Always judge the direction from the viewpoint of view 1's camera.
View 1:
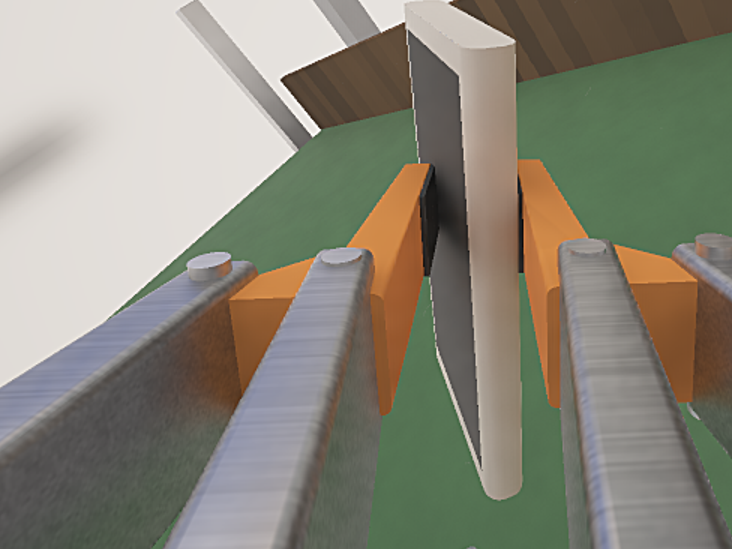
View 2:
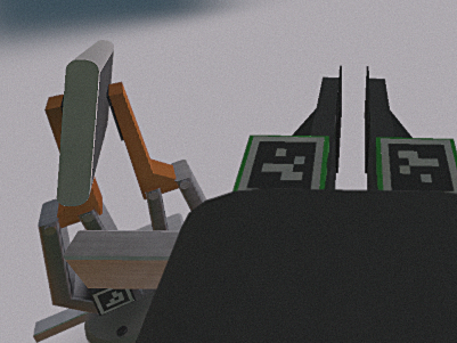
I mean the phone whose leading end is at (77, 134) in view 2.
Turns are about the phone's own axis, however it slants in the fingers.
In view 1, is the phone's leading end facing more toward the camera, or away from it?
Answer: Away
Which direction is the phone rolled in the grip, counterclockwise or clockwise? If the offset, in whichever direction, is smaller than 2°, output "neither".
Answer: Counterclockwise
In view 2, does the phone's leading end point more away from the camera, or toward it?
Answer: Toward
